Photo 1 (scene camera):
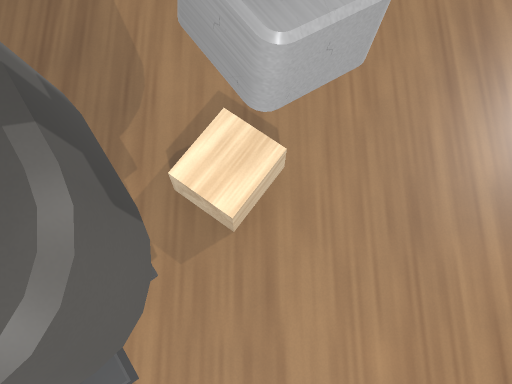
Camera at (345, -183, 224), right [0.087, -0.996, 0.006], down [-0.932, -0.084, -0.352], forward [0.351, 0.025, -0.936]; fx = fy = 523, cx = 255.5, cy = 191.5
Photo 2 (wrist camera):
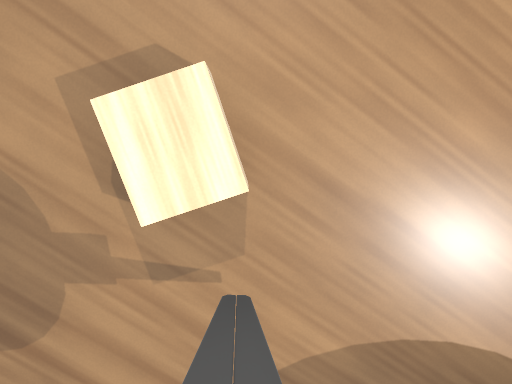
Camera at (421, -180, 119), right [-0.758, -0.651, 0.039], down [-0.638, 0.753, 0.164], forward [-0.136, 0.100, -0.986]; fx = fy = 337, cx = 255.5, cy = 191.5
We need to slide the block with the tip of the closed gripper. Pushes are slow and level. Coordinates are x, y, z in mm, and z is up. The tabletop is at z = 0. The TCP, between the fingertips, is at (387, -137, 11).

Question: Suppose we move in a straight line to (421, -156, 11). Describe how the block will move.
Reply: It slides along with almost no turn.

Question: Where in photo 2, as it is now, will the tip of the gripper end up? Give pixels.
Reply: (194, 192)

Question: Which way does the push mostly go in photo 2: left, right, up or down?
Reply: up

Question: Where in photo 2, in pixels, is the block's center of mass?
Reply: (178, 145)

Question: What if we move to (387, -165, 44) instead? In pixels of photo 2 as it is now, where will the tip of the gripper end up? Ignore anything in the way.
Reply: (310, 278)

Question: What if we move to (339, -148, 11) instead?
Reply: (357, 355)
